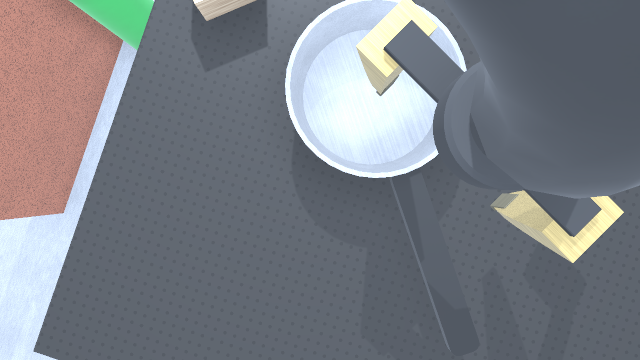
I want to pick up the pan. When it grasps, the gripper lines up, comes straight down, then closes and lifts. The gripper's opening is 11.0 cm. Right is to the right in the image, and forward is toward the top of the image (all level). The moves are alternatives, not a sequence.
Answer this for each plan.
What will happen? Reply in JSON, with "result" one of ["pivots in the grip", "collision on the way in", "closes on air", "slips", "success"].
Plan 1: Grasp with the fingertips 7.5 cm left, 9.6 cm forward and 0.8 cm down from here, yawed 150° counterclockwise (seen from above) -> {"result": "pivots in the grip"}
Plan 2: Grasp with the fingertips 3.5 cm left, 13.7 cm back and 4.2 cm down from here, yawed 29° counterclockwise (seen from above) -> {"result": "collision on the way in"}
